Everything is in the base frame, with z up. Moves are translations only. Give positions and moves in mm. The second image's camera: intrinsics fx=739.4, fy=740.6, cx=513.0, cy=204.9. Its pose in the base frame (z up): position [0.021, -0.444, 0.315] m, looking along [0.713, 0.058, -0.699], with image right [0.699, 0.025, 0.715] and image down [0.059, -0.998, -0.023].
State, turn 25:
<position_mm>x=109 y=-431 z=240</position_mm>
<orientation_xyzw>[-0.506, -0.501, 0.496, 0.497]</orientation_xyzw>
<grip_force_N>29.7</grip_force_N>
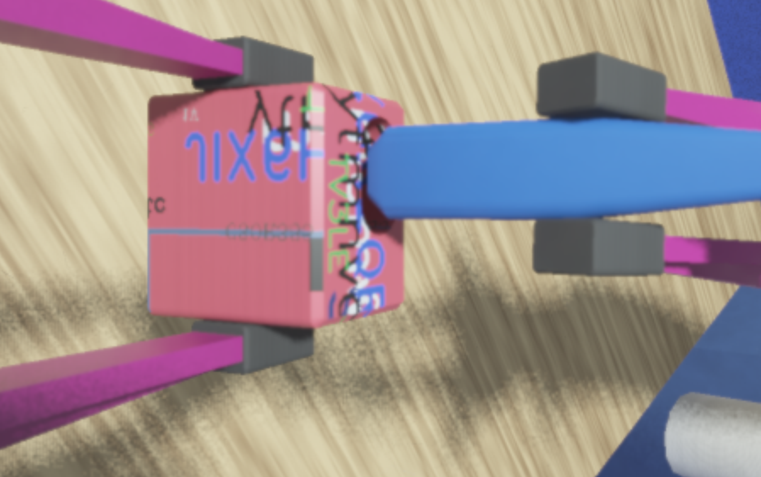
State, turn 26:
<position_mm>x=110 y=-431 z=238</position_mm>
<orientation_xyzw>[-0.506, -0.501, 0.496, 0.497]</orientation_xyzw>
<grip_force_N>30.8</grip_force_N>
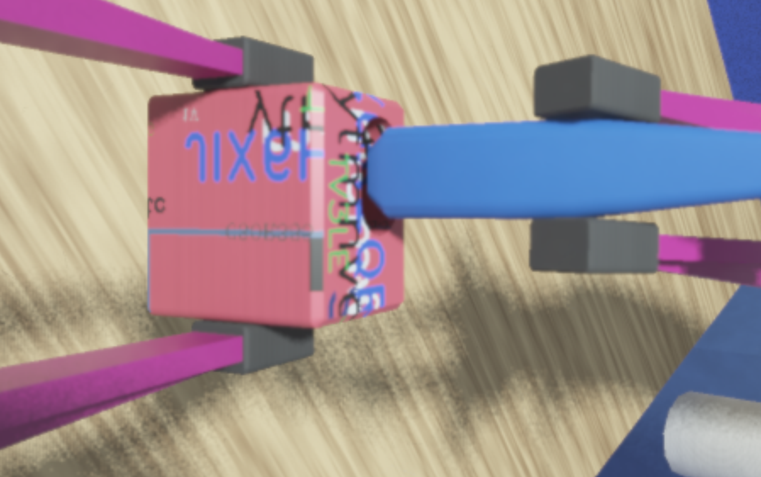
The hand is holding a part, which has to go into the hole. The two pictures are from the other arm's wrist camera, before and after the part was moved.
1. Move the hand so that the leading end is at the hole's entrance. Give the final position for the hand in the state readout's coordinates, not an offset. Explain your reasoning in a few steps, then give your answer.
Now at x=110 y=-431 z=238
Move by x=2 y=0 z=-1
x: 110 + 2 = 112
y: -431 + 0 = -431
z: 238 - 1 = 237
Answer: x=112 y=-431 z=237

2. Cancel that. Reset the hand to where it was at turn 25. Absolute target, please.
x=109 y=-431 z=240
